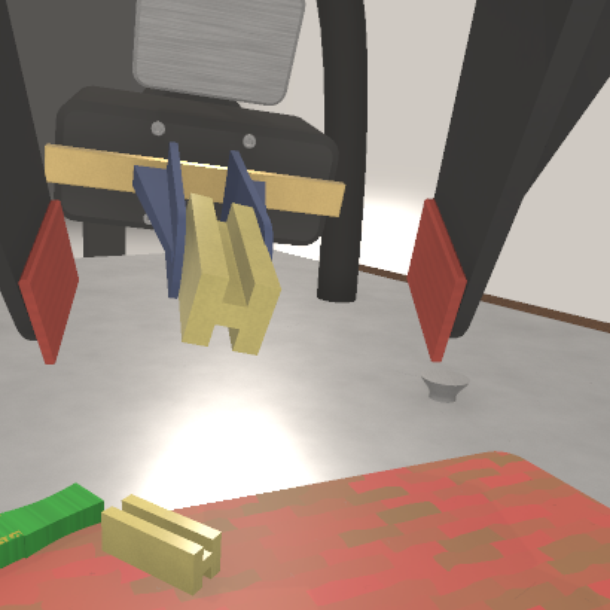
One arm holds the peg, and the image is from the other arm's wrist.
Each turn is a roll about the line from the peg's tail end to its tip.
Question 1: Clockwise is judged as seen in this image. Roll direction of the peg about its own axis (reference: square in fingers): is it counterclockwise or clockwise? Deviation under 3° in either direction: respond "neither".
Clockwise
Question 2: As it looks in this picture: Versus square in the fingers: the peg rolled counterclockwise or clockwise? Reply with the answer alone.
Clockwise
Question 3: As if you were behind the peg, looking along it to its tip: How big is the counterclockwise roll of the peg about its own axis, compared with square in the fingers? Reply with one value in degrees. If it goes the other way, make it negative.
+7
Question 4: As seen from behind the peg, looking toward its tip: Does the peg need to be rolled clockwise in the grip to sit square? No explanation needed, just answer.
Yes
